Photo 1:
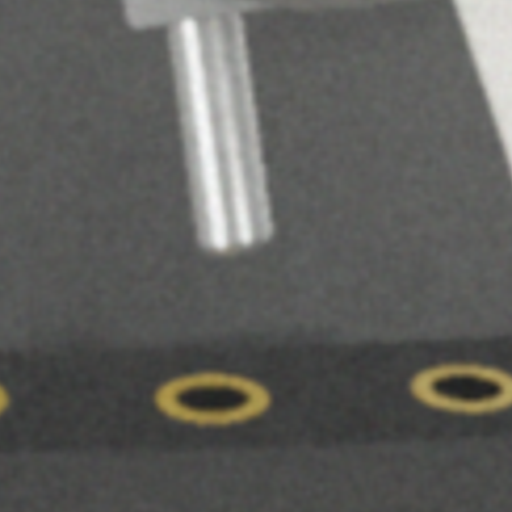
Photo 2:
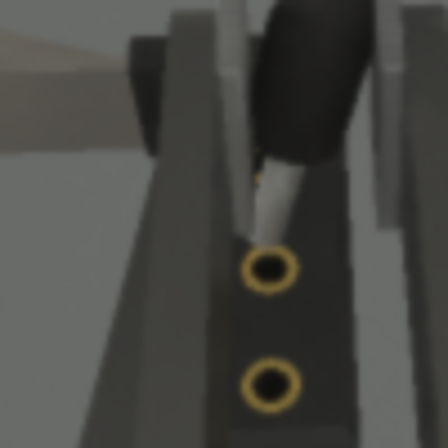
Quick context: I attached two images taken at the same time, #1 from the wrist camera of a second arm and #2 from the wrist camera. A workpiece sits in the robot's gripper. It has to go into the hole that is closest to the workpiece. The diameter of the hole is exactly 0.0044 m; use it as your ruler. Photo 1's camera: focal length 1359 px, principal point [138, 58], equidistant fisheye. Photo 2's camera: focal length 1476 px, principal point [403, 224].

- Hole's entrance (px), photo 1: [212, 398]
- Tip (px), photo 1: [236, 250]
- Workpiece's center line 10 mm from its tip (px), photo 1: [210, 69]
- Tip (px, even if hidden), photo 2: [264, 238]
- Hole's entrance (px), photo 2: [269, 268]
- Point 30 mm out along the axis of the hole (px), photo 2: [252, 115]
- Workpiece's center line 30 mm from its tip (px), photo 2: [318, 41]
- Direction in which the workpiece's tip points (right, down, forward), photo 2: [-0.24, 0.63, 0.74]
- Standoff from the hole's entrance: 8.9 mm
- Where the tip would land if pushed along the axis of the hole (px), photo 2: [268, 278]
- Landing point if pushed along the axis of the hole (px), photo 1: [234, 398]

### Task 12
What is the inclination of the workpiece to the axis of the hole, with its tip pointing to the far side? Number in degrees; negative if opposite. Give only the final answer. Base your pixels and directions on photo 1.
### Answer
-13

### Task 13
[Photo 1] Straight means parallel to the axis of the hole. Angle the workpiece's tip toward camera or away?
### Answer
away

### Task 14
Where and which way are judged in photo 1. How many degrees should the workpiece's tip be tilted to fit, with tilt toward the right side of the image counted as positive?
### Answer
-9°

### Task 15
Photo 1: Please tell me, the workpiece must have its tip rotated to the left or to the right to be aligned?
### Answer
To the left.
